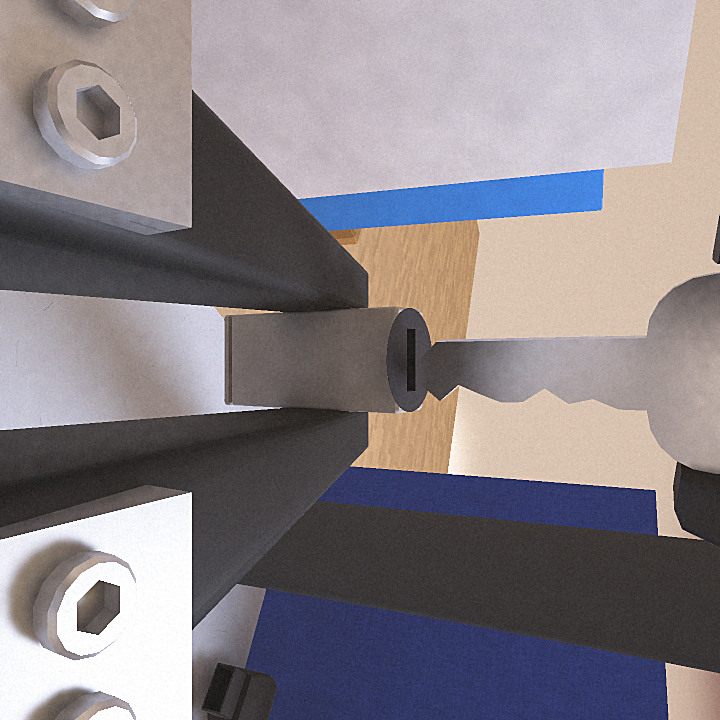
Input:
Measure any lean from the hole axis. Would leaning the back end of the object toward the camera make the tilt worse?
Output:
No
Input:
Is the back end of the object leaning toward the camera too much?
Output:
No
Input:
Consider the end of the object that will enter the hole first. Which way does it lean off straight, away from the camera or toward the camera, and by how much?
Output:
Toward the camera, 1.8°
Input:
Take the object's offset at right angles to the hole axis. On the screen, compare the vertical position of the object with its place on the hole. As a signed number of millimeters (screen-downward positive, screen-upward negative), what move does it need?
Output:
-2 mm
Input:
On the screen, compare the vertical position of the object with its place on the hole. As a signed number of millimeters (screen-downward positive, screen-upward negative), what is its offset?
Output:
+2 mm
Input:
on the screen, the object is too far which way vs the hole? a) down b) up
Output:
a
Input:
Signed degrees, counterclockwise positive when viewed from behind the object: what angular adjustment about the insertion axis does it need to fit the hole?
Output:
-9.6
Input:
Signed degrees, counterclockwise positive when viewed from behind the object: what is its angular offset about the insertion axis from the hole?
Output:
+9.6
